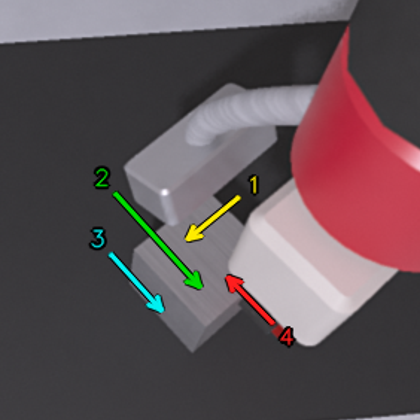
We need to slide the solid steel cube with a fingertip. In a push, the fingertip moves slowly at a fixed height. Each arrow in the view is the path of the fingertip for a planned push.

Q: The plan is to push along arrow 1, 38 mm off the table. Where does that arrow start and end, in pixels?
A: From [238, 197] to [188, 238]

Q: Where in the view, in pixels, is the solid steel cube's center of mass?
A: [199, 273]

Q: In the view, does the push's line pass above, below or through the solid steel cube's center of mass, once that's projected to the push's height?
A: Above it

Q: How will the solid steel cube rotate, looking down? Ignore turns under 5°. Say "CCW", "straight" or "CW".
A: CCW
